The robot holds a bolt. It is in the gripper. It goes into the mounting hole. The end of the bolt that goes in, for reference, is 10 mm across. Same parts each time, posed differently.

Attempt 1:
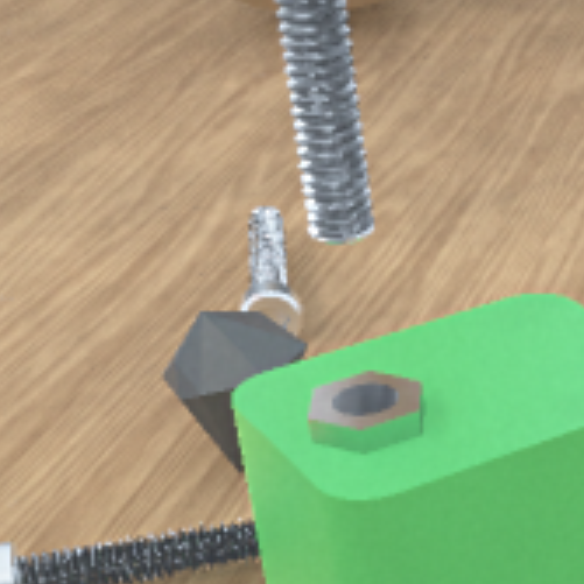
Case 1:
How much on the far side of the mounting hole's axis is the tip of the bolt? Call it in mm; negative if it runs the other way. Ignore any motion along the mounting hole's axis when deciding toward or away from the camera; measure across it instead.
-0.2
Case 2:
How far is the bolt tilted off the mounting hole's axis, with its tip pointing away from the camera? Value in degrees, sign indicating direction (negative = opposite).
0
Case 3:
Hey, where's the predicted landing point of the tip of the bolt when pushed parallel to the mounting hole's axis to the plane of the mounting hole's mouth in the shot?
(365, 399)

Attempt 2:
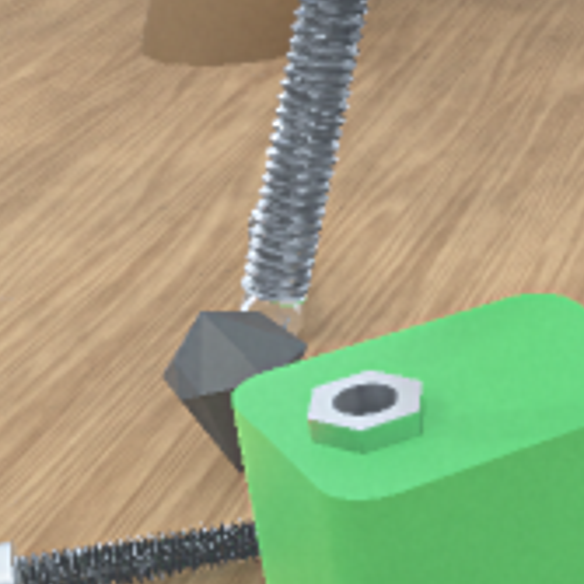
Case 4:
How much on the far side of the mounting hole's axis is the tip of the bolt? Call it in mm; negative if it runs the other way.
-3.2
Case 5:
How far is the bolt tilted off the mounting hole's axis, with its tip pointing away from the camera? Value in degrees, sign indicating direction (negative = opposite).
-3
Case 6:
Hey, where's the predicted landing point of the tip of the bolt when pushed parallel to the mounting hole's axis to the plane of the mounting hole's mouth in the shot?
(294, 418)

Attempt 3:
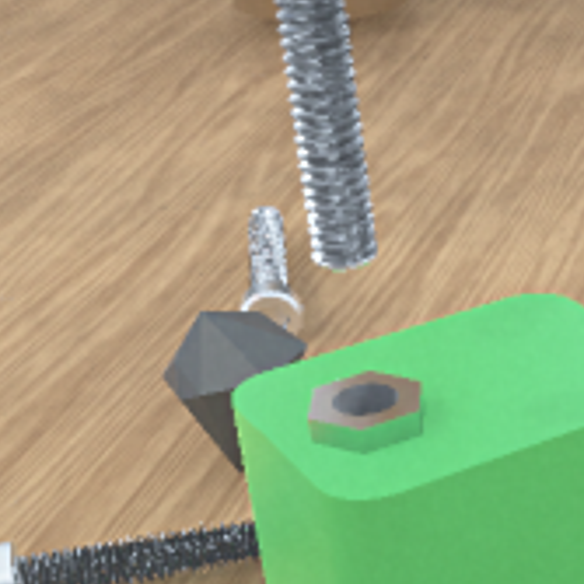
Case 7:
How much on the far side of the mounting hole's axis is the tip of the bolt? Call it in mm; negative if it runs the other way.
0.0
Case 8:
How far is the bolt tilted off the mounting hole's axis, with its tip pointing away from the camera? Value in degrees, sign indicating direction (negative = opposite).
0
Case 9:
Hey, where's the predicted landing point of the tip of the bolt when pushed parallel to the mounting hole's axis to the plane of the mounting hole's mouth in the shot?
(365, 399)

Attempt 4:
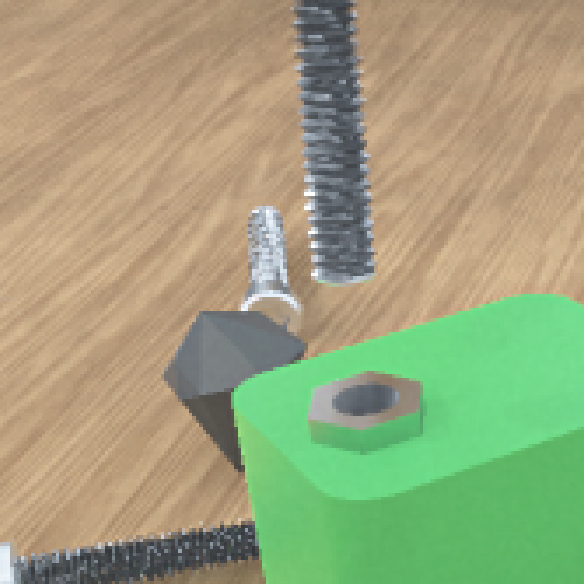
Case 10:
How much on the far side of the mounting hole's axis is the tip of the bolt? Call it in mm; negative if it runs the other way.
-1.3
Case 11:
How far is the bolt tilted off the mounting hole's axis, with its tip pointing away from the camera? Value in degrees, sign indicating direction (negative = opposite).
-11
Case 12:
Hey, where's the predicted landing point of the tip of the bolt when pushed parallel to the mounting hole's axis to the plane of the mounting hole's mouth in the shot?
(362, 403)

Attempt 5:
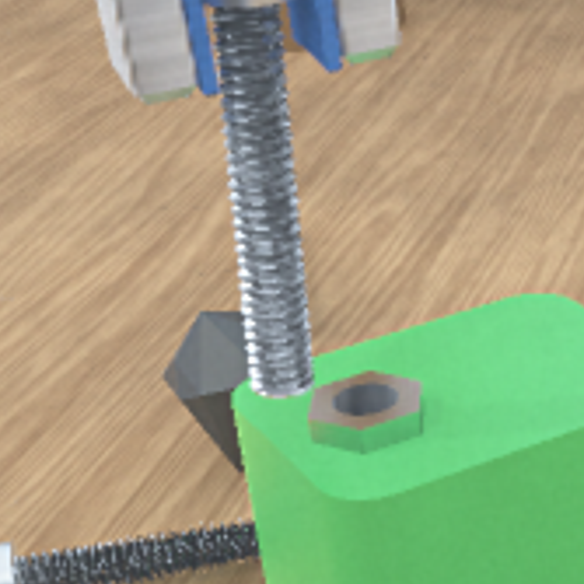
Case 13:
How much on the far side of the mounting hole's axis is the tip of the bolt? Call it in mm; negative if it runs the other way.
-0.7
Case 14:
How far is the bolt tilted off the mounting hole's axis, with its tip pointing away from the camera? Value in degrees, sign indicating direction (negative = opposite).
-1
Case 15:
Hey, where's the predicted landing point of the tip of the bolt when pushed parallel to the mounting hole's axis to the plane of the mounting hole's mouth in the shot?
(287, 412)

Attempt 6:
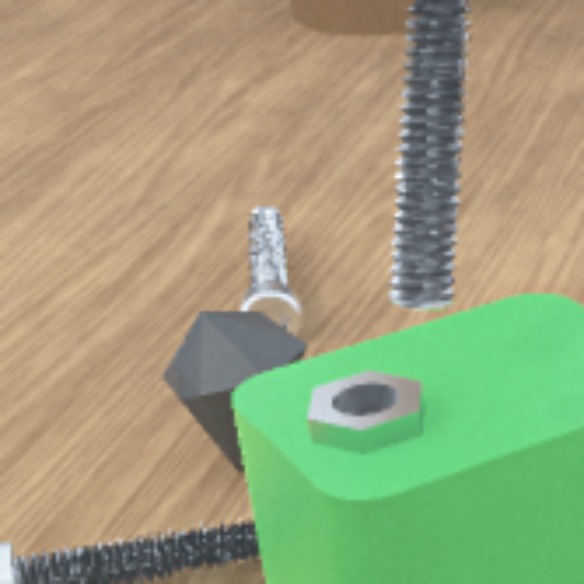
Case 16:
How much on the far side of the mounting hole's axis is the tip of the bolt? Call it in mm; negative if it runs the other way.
-2.2
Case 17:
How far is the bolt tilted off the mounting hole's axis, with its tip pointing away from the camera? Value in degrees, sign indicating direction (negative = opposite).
-11
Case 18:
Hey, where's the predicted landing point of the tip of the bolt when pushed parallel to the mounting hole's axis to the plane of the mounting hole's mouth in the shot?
(432, 397)

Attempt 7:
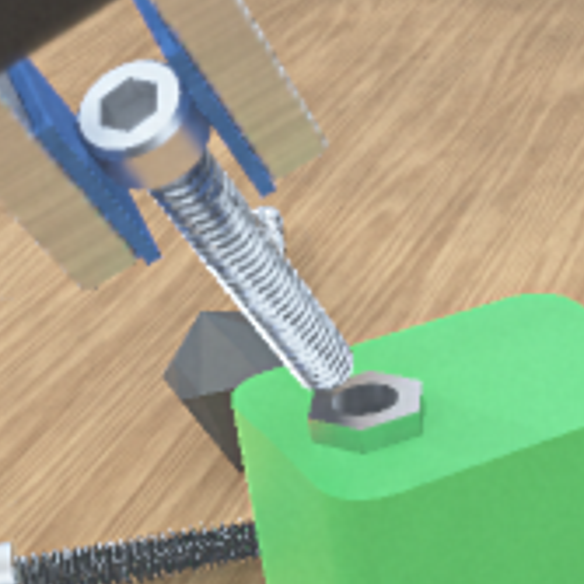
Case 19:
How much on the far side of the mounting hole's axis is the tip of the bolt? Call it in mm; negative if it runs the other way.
7.8
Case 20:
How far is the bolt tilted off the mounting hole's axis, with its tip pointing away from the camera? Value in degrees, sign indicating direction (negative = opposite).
30
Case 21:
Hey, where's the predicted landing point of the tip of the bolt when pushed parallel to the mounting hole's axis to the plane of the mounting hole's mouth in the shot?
(328, 381)

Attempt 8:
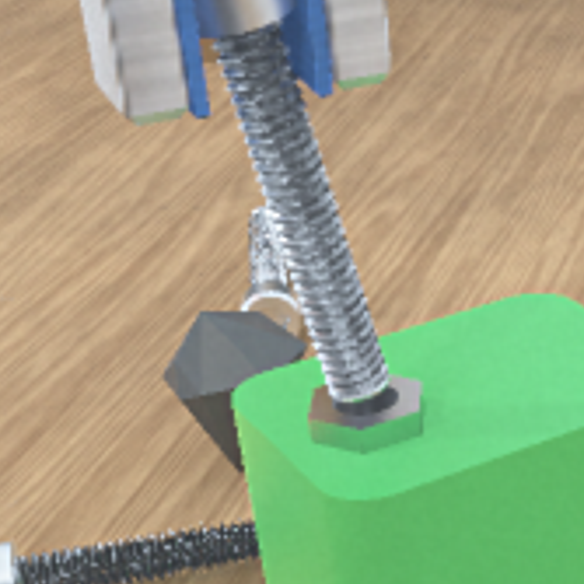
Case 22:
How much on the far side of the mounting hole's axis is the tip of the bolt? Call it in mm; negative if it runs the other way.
-1.7
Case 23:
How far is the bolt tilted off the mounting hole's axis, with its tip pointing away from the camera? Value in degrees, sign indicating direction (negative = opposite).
2
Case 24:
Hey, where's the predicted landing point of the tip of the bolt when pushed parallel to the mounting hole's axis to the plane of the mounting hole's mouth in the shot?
(362, 404)
